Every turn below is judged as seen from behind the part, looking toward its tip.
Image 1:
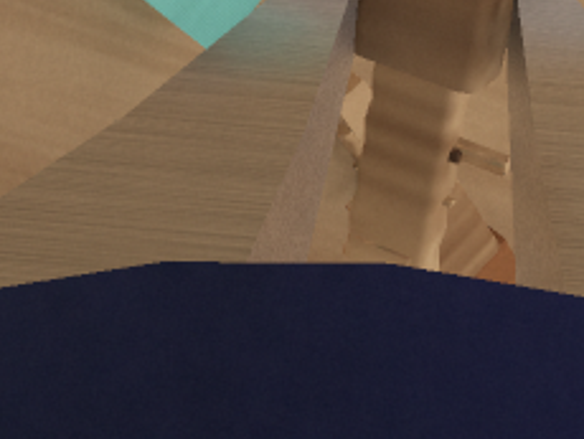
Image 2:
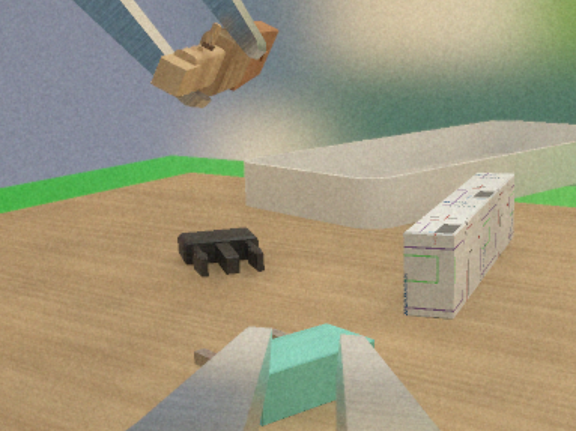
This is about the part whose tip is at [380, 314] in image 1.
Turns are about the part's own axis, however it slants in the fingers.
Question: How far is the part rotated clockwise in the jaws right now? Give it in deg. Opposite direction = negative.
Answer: 24
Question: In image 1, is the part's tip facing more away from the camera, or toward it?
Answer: Away
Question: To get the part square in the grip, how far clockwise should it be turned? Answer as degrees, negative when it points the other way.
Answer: -24
